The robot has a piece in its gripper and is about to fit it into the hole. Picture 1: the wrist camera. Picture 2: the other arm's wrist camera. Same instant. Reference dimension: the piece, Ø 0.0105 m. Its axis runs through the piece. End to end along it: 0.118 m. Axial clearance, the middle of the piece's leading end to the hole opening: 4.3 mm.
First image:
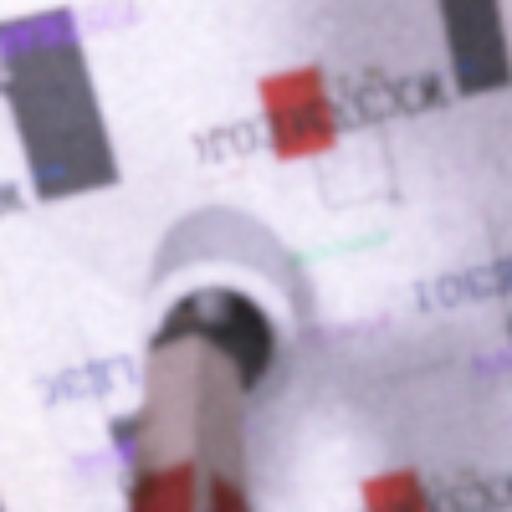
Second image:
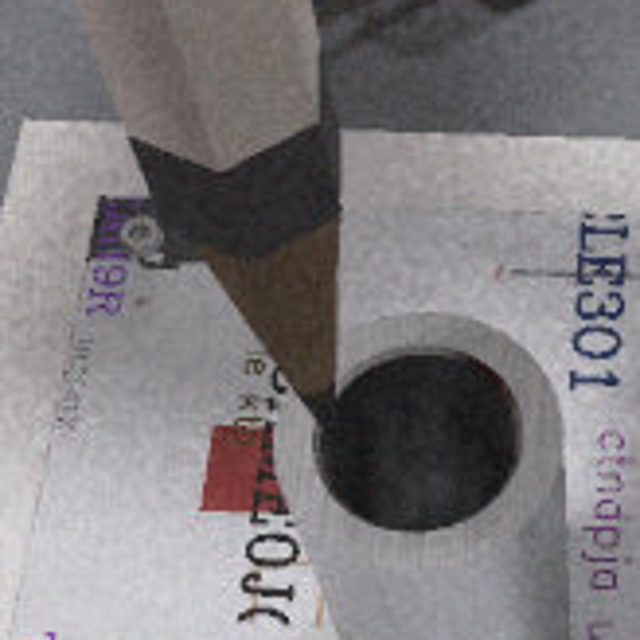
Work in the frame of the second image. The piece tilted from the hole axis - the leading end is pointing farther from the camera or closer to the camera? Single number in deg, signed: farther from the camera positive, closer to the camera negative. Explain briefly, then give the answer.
If it were straight, the piece would be seen about 30° from end-on
It's seen about 32° from end-on
Its tail end leans 32 - 30 = 2° farther from the camera, so its leading end points closer to the camera
Answer: -2
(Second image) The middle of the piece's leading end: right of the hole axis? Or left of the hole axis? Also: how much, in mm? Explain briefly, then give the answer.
Leading end at (326, 422), hole at (417, 436)
Gap along the axis ≈ 4.3 mm
Pushed straight in, it lands at (336, 453)
Its miss has a component of 83.6 px left
Scale that way ≈ 14.84 px/mm
Offset = 83.6 / 14.84 = 5.6 mm
Answer: Left, 5.6 mm
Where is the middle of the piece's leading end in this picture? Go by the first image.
(190, 312)
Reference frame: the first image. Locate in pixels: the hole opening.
(216, 343)
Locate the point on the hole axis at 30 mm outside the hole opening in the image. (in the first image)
(210, 417)
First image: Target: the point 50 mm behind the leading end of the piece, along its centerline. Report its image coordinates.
(187, 437)
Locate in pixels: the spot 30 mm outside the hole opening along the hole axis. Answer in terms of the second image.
(362, 163)
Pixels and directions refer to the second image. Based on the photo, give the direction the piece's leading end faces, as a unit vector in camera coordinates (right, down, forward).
[0.05, 0.44, 0.90]
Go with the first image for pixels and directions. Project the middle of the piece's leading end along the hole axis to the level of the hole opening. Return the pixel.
(192, 304)
